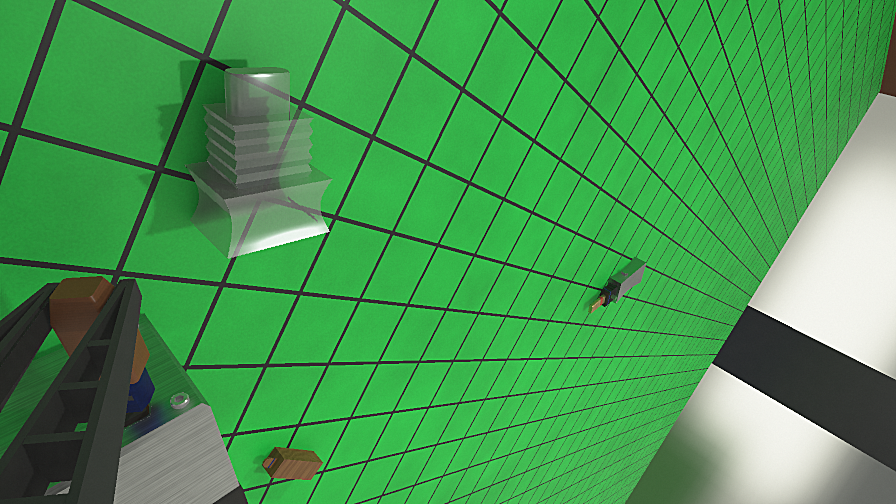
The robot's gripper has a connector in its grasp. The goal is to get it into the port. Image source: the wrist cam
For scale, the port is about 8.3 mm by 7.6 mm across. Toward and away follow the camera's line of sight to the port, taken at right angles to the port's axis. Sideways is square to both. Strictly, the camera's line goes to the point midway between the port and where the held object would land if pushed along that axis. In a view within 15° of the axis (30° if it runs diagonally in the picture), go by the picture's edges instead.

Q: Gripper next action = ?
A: Turn the connector 36° counterclockwise, as seen from its tail end. Move the connector 1.7 mm left. Then slide it straight in.
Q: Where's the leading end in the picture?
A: [135, 401]
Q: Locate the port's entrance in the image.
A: [131, 412]
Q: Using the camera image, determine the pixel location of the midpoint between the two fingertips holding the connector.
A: [95, 289]
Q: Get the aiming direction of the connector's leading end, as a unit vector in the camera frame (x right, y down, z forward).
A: [-0.02, 0.81, 0.59]
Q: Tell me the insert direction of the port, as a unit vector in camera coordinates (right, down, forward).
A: [-0.03, 0.80, 0.60]
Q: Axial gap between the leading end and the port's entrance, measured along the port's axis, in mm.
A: 2.6 mm
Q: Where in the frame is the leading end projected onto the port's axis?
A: [128, 406]
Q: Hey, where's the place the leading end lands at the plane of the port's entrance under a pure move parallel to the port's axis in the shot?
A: [138, 407]
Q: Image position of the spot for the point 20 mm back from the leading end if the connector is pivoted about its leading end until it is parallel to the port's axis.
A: [109, 348]
